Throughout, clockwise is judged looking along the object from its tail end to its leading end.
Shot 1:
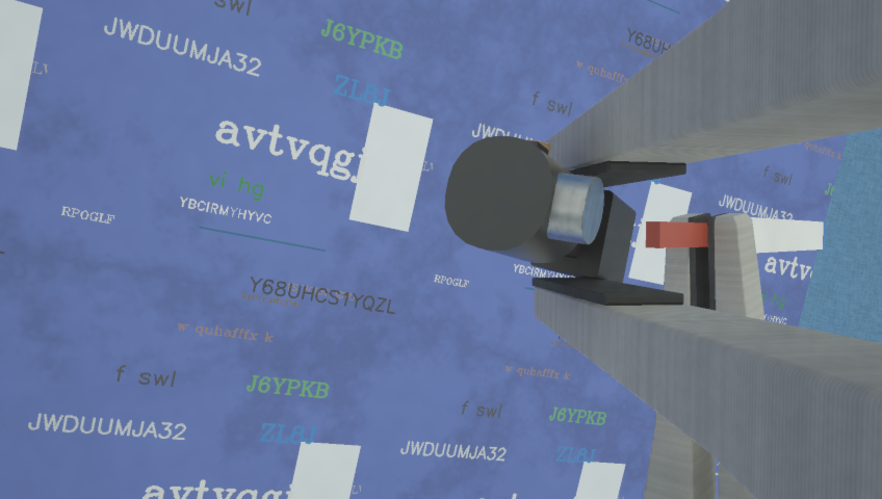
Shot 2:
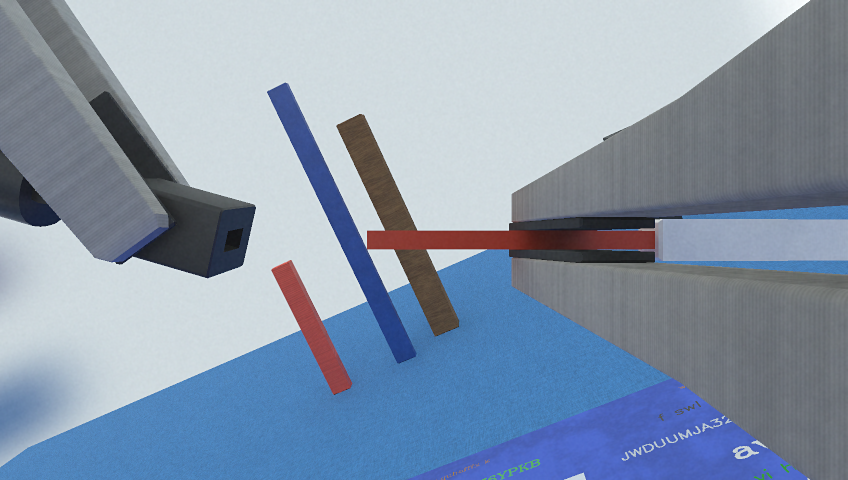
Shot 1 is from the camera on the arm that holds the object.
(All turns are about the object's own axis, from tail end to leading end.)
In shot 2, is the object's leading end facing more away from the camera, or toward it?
toward
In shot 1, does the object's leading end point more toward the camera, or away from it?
away
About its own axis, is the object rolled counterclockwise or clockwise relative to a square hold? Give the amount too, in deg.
clockwise, 8°
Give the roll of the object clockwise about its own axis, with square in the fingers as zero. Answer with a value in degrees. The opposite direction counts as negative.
8
